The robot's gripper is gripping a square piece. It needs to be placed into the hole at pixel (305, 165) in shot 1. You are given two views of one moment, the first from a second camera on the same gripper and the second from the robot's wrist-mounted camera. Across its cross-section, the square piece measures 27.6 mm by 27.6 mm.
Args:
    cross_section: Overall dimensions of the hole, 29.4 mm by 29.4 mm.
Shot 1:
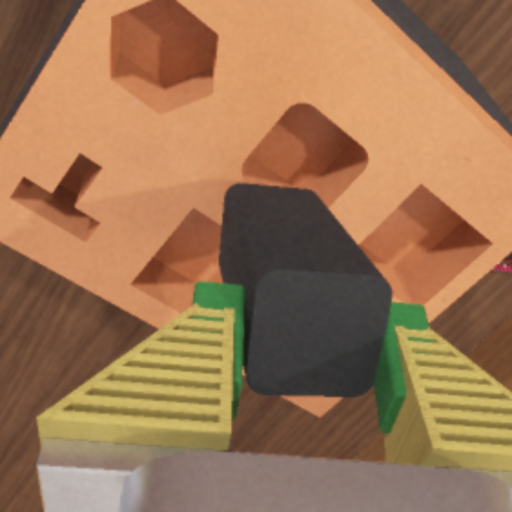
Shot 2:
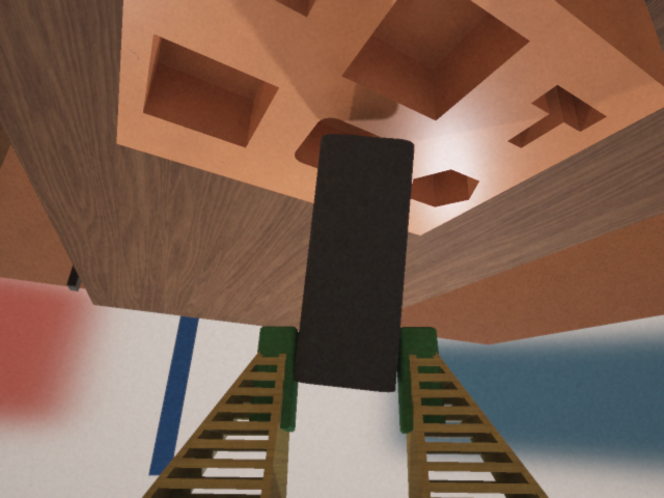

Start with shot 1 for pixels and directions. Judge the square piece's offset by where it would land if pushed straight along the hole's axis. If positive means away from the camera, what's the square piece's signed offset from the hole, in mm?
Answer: +13 mm
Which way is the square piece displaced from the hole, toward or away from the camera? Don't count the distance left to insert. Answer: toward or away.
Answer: away
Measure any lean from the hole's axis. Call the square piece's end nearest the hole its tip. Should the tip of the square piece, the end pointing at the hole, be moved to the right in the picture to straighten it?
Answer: Yes
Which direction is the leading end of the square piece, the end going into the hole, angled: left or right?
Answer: left
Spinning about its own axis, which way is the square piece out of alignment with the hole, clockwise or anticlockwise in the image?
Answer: It's out anticlockwise.
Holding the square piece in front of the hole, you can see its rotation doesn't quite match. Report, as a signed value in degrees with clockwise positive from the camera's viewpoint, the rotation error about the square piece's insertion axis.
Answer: -31.0 degrees
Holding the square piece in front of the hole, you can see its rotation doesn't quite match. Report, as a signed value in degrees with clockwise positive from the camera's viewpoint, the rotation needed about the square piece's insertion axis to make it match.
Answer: +31.0 degrees
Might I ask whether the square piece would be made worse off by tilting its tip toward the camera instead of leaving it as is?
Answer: No
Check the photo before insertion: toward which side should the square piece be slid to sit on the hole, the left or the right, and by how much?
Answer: The right, 13 mm
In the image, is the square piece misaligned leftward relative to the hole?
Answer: Yes
